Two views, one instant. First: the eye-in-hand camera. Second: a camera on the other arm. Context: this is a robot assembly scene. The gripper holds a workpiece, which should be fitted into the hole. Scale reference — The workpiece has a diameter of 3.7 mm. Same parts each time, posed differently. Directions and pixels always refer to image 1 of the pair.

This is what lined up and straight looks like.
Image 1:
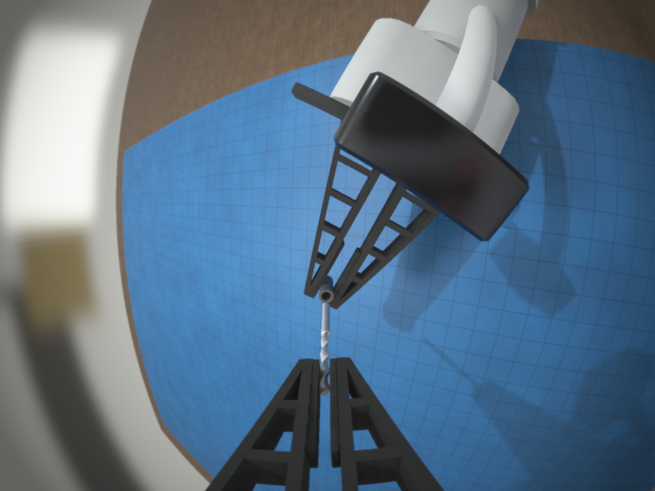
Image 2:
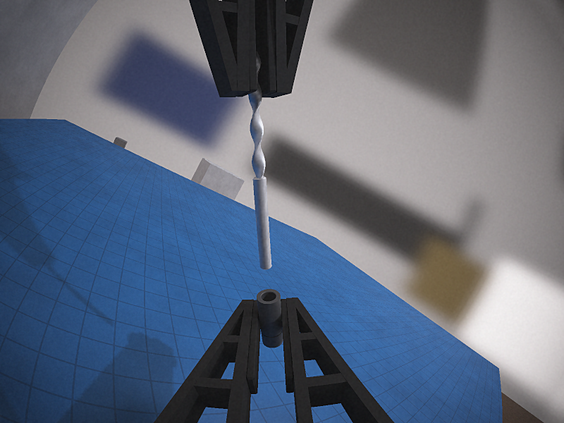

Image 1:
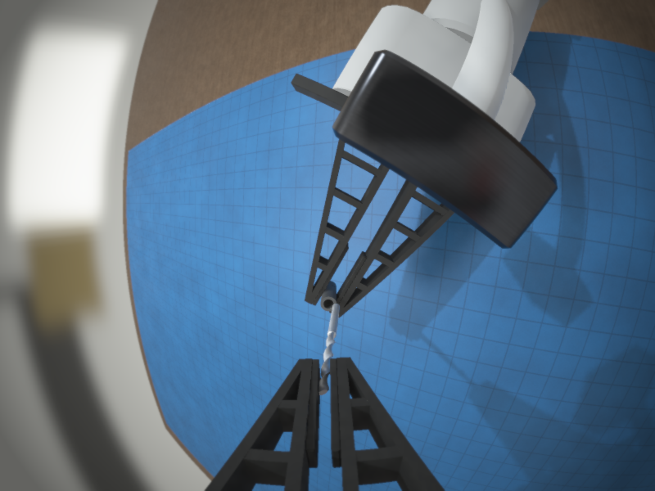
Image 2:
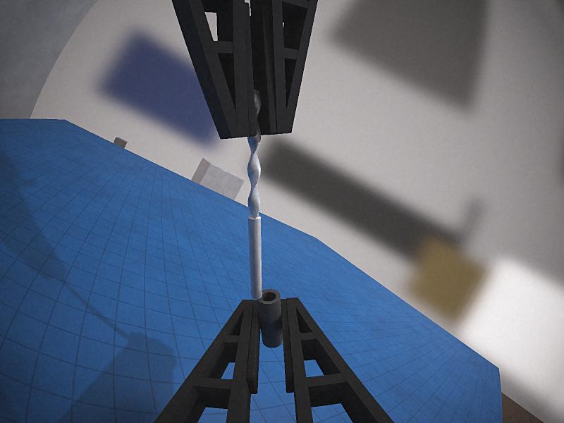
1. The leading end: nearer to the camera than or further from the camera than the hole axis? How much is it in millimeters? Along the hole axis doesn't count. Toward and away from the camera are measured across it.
1 mm further
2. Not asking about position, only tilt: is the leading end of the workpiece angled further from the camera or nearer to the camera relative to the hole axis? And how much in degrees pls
0°
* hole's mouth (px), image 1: (328, 304)
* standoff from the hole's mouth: 1 mm

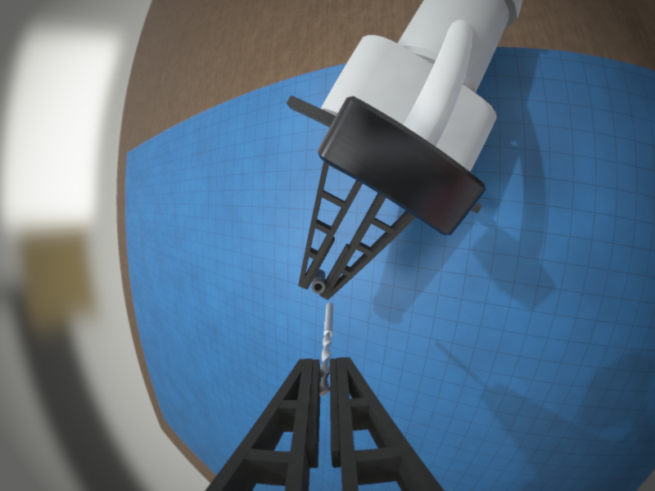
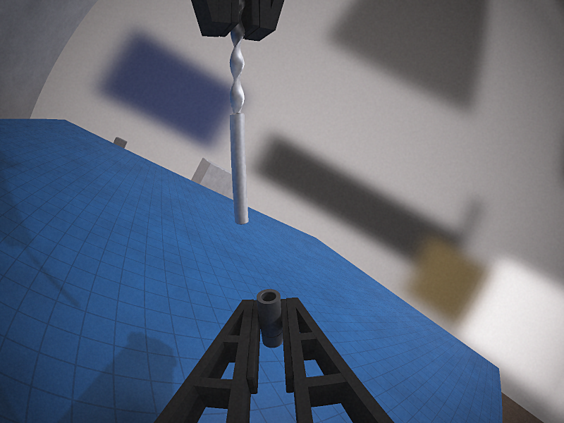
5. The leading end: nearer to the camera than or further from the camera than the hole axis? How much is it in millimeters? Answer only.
2 mm nearer
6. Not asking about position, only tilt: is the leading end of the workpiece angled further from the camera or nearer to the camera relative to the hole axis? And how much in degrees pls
0°
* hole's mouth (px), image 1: (318, 287)
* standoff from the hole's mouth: 29 mm

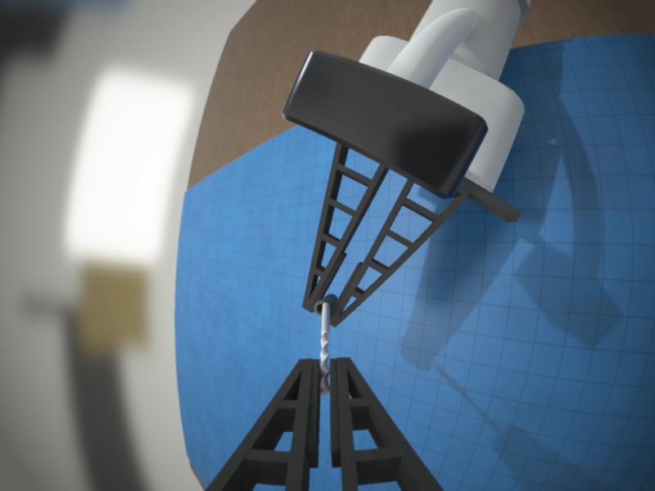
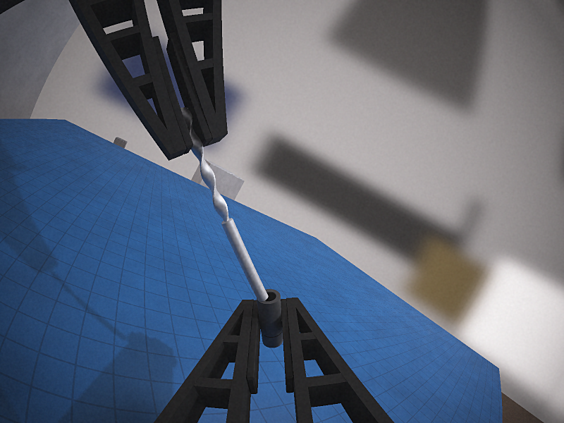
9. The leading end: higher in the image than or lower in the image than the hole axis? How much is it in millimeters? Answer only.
2 mm higher
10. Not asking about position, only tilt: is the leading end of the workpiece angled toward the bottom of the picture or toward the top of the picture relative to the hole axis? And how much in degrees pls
13° up
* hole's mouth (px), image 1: (321, 308)
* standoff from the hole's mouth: 2 mm

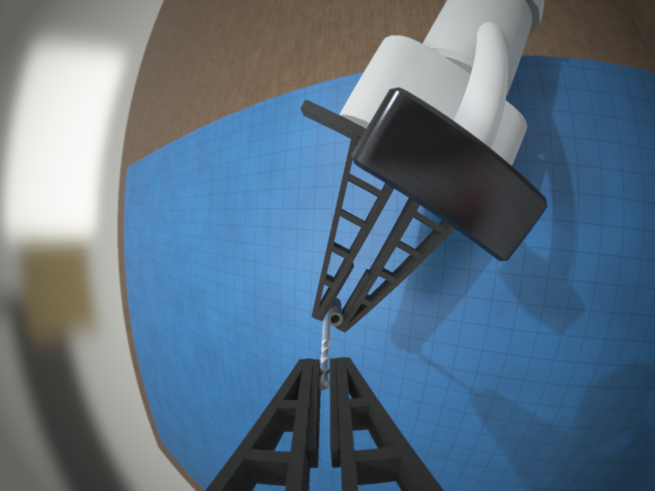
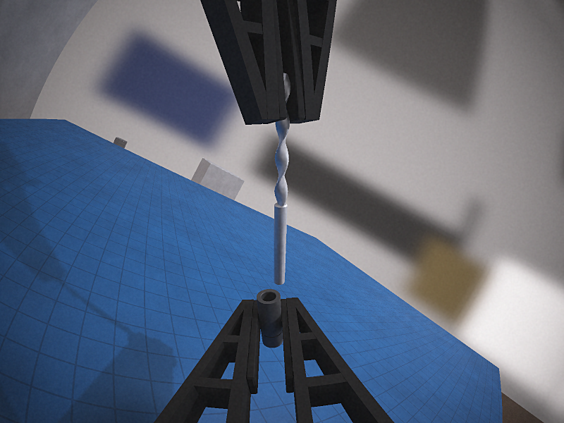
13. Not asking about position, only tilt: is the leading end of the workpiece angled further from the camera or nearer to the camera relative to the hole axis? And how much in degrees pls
6° further
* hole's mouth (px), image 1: (335, 319)
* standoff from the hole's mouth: 4 mm

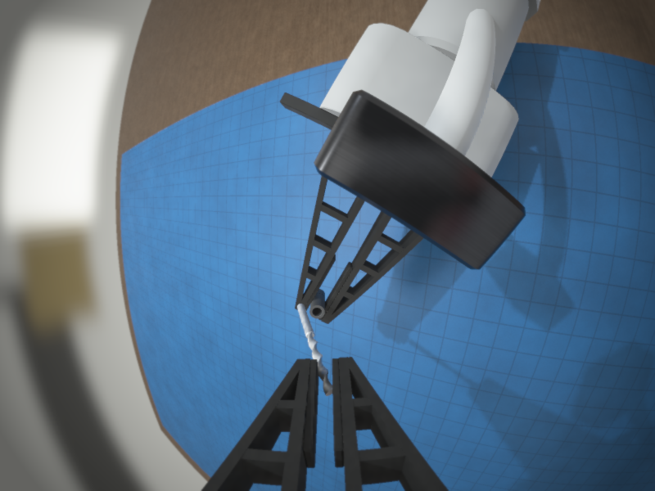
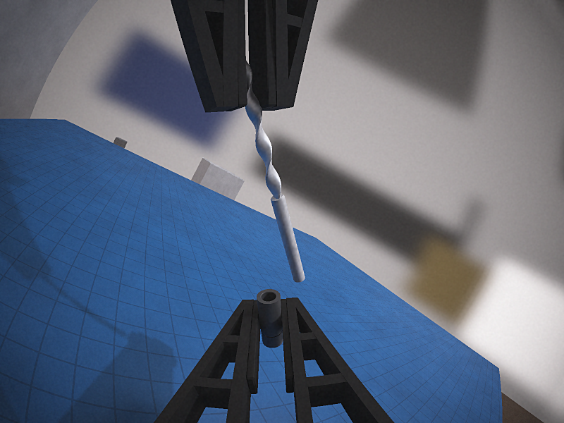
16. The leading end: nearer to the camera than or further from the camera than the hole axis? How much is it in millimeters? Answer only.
6 mm nearer
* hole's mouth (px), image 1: (317, 312)
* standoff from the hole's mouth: 8 mm
